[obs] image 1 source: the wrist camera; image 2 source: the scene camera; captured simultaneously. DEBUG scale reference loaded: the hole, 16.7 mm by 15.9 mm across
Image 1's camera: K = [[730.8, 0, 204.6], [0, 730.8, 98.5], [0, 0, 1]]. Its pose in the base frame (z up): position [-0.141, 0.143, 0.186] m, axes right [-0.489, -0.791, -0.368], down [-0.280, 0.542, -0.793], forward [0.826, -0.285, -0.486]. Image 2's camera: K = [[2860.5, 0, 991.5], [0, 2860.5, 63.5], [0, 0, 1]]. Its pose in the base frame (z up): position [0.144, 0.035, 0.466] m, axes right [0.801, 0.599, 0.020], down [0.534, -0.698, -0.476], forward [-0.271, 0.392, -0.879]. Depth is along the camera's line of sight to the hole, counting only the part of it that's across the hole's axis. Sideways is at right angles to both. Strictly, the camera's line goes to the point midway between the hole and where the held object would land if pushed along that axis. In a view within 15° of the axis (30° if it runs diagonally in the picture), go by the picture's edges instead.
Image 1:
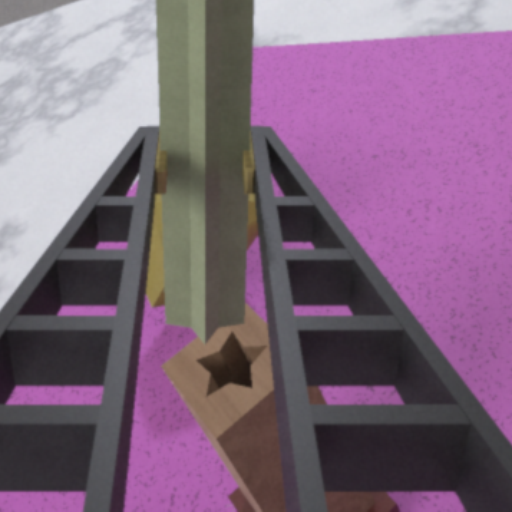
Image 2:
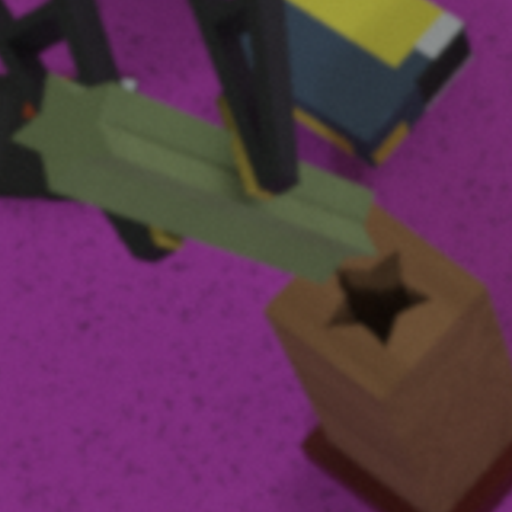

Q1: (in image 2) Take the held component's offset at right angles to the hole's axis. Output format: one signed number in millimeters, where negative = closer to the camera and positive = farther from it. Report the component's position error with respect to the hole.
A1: 3.1

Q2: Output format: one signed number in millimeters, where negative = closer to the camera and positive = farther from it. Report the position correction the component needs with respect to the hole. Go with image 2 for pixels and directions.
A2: -3.1

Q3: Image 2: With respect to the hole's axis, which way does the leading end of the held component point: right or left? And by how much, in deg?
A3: Right, 22°

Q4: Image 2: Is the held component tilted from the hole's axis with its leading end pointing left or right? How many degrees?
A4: Right, 22°

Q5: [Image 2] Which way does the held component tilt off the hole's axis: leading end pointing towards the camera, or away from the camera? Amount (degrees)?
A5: Away, 4°

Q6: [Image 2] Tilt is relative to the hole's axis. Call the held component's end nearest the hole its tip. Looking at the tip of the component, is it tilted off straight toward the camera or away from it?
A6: Away
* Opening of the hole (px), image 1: [230, 363]
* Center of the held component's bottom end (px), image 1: [205, 314]
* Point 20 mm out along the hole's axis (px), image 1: [195, 302]
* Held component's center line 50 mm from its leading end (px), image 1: [205, 85]
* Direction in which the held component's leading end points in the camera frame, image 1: [0.00, 0.90, 0.44]
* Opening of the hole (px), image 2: [374, 297]
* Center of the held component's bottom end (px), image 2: [336, 231]
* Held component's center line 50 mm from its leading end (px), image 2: [146, 158]
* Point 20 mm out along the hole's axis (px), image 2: [351, 242]
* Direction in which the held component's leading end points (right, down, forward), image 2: [0.29, 0.25, 0.93]
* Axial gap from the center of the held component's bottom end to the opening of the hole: 0.0191 m
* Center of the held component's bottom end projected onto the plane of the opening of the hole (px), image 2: [359, 284]
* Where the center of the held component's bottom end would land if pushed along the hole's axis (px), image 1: [238, 373]

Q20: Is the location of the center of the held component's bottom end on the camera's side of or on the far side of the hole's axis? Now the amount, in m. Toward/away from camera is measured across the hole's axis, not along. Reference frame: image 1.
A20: Camera's side, 0.0034 m

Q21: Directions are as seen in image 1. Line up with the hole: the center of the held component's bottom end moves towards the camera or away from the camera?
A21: Away
